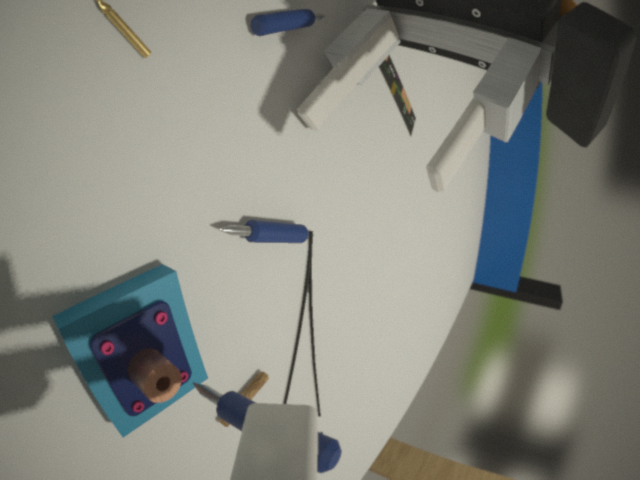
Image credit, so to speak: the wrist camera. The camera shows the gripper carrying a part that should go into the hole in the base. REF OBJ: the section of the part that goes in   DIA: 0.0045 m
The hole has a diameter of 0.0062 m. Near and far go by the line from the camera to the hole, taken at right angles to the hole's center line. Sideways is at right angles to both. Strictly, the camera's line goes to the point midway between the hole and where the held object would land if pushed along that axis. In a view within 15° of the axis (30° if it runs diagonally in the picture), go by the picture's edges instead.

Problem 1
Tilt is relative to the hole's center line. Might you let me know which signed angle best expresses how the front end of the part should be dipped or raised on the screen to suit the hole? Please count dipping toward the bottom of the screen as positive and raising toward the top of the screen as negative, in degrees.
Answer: -4°
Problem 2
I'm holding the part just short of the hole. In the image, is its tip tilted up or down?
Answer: Down
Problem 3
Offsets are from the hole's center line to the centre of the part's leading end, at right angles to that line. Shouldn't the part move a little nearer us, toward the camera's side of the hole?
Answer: Yes
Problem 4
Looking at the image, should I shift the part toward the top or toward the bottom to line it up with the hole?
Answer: Shift it toward the bottom of the image.
